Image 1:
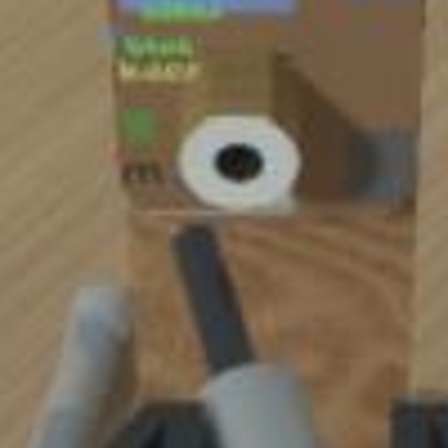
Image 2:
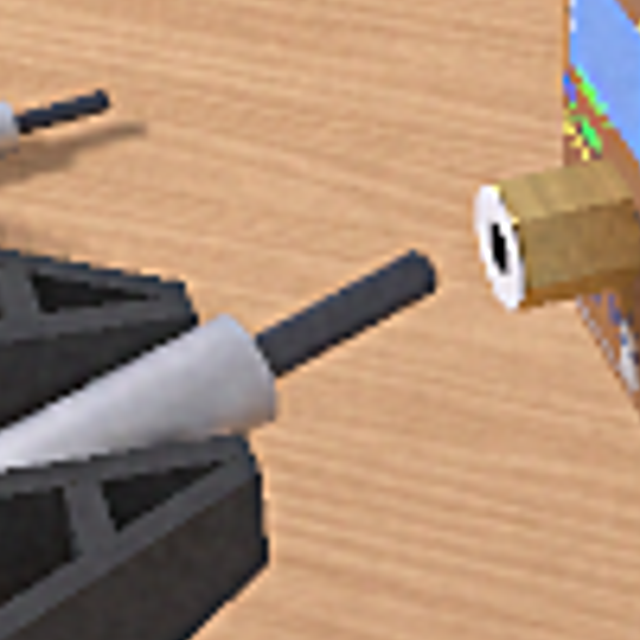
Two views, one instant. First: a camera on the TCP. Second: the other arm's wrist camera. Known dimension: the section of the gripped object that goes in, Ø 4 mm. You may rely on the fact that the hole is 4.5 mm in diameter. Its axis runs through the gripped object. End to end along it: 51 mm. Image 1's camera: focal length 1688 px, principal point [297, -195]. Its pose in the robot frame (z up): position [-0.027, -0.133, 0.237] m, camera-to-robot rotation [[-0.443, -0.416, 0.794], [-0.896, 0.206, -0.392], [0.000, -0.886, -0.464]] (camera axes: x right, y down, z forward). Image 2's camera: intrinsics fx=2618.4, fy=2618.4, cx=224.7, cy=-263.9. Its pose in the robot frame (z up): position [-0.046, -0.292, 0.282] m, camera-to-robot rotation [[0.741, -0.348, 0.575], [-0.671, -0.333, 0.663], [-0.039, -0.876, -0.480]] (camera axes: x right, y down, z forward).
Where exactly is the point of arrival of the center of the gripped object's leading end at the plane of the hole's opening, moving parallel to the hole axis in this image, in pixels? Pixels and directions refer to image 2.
[481, 256]
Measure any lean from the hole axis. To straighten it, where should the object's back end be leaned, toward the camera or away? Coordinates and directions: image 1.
It should be leaned toward the camera.
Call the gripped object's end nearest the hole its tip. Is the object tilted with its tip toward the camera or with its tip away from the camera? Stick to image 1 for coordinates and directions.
It's tilted 4.0° with its tip toward the camera.
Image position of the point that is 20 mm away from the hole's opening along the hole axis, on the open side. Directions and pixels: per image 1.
[231, 333]
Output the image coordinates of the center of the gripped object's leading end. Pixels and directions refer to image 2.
[428, 268]
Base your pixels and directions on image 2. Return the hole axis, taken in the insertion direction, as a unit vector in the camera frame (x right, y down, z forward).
[0.96, -0.16, 0.22]
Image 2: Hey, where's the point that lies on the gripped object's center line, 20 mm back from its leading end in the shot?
[226, 378]
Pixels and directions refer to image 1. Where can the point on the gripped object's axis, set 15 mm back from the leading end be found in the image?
[235, 374]
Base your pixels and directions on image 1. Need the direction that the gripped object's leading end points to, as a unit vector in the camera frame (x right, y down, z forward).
[-0.28, -0.52, 0.81]
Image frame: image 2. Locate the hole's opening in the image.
[499, 248]
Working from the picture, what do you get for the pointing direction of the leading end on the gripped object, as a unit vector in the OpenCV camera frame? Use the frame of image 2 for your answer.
[0.84, -0.36, 0.41]
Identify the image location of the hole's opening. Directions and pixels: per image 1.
[239, 162]
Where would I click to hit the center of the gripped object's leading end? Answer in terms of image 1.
[192, 235]
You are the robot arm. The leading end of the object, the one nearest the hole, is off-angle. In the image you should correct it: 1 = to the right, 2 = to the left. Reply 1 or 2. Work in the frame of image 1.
1
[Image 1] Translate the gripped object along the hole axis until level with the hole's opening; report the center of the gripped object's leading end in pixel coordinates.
[195, 198]
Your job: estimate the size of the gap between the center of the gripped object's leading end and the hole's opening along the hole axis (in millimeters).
4.7
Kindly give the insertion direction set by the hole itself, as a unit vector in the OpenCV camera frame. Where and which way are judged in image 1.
[0.00, -0.46, 0.89]
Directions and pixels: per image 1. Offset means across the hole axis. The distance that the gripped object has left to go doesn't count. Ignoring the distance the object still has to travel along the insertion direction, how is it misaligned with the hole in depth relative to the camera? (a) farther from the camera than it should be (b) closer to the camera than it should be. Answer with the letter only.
a
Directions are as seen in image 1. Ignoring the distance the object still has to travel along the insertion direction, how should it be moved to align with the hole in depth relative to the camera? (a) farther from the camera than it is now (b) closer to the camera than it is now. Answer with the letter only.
b
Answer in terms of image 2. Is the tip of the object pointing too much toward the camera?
No
